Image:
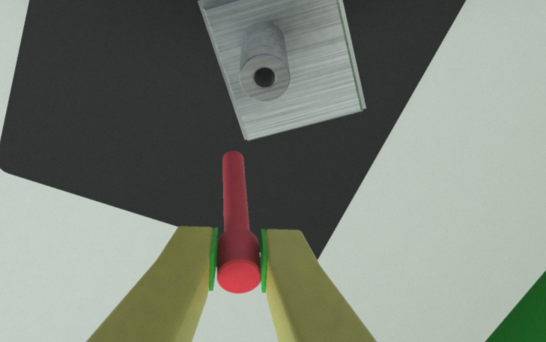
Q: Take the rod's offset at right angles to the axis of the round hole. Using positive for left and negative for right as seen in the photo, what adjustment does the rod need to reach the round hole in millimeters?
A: -10.0 mm

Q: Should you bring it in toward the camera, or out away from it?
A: In toward the camera

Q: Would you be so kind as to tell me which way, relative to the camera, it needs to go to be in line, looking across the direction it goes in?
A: Toward the camera

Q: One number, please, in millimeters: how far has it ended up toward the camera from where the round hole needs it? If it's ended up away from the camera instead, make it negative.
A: -20.4 mm

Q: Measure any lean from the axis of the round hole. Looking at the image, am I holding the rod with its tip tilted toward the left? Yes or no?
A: Yes

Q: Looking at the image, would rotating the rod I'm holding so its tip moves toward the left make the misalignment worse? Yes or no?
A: Yes

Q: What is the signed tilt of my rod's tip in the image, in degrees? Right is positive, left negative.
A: -3°
